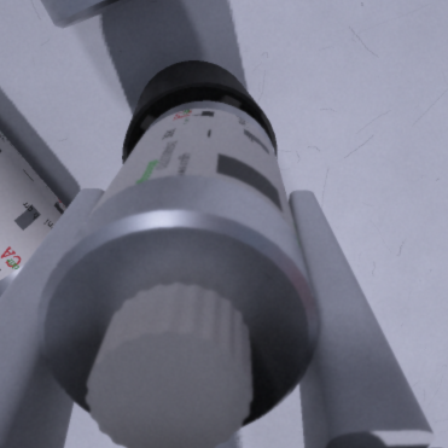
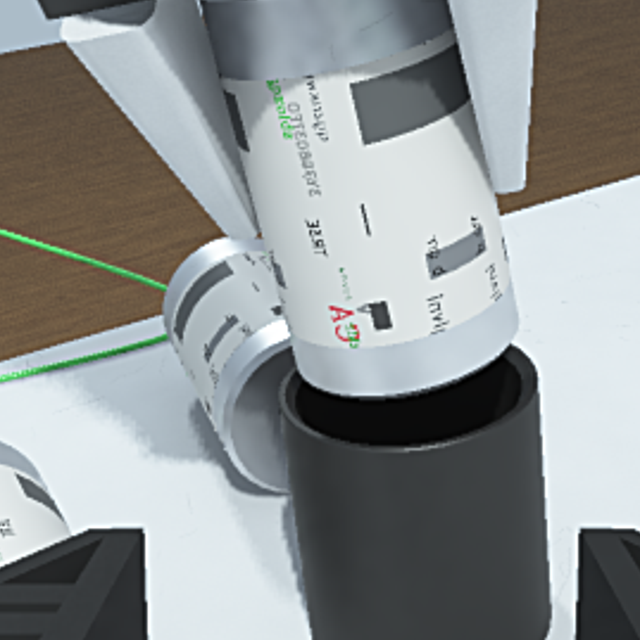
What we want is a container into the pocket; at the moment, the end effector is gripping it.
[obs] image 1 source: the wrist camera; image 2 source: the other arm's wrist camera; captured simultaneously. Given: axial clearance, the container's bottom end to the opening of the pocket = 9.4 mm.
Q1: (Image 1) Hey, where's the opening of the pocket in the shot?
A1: (202,159)
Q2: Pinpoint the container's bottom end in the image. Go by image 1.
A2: (207,168)
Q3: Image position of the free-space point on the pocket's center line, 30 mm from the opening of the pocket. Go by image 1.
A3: (207,188)
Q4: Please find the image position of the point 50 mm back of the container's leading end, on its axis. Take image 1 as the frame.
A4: (196,234)
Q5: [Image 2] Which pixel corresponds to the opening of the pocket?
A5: (407,381)
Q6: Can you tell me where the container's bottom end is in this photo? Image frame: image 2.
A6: (409,345)
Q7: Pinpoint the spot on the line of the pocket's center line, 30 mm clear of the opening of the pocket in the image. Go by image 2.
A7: (395,262)
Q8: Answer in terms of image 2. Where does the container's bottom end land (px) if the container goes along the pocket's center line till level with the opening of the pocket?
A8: (412,381)
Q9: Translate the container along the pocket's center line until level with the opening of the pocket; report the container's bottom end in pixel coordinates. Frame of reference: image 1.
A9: (205,159)
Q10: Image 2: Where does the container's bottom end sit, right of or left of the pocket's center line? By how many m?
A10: right, 0.001 m
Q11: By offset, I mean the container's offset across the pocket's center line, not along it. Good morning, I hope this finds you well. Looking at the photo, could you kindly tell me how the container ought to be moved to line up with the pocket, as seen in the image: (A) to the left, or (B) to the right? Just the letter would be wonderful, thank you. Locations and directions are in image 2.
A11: A
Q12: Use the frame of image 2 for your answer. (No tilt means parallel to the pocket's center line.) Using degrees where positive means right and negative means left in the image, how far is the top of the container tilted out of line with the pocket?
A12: -7°
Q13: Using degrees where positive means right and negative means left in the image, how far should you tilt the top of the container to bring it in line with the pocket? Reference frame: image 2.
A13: 7°
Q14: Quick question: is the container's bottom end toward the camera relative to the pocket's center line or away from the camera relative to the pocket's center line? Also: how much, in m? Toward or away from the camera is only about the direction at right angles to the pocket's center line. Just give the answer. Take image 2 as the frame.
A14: 0.000 m
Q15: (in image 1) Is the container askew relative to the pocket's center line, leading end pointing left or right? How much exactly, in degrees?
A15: right, 7°
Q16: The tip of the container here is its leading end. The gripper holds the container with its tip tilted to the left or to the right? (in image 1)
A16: The tip is tilted to the right.
